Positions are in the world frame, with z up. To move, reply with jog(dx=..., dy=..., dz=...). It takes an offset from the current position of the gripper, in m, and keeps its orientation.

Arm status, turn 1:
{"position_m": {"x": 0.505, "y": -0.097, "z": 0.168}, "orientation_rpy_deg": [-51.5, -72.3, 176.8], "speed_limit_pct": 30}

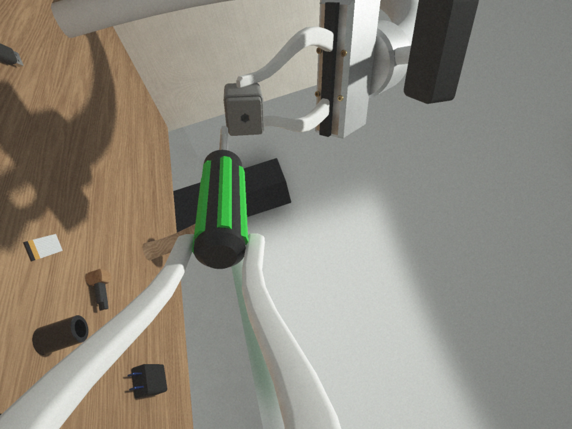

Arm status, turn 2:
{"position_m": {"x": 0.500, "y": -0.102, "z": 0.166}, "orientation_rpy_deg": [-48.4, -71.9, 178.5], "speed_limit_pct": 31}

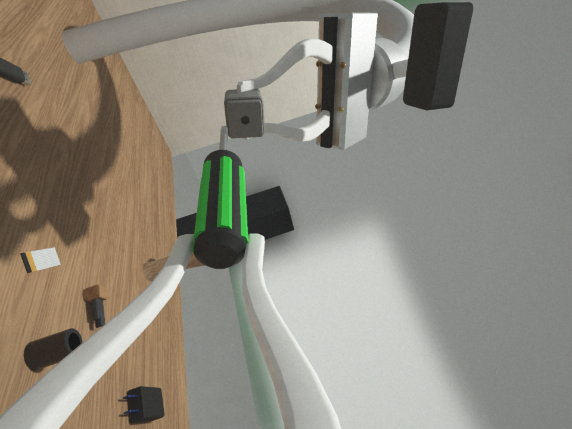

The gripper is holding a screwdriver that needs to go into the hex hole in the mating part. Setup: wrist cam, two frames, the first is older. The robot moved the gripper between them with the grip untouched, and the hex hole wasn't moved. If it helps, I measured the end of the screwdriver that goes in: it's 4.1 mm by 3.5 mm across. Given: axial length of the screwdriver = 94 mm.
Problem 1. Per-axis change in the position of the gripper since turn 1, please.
{"x": -0.005, "y": -0.005, "z": -0.002}
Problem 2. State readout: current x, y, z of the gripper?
{"x": 0.500, "y": -0.102, "z": 0.166}
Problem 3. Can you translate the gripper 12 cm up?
jog(dx=0.000, dy=0.000, dz=0.120)
